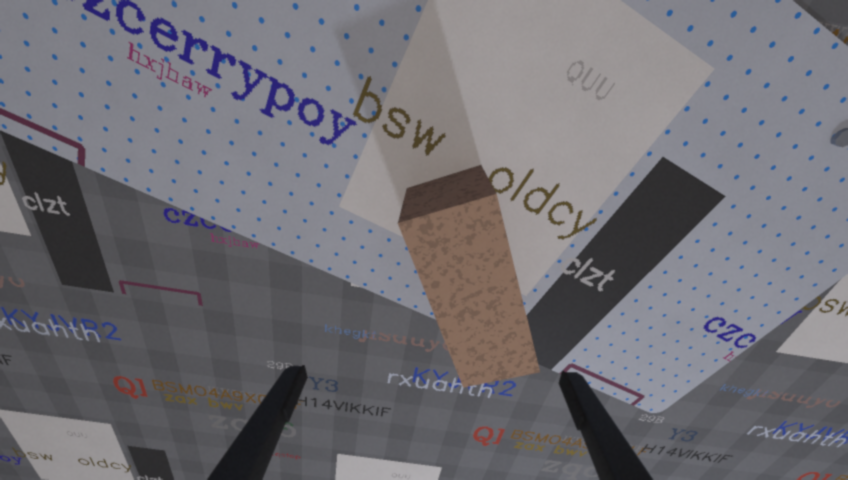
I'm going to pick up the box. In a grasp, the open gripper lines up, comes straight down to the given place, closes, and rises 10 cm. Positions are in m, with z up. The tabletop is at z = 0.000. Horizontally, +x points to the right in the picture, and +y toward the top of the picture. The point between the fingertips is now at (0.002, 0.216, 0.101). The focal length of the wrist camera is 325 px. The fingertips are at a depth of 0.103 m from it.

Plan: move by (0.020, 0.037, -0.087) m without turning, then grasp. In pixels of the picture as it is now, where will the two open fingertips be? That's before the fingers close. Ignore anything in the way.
(394, 180) and (554, 181)

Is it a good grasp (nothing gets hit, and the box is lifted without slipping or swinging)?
No

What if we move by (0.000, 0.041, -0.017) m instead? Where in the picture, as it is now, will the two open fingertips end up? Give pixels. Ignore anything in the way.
(305, 232) and (565, 235)

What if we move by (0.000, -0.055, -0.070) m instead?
(363, 341) and (500, 344)
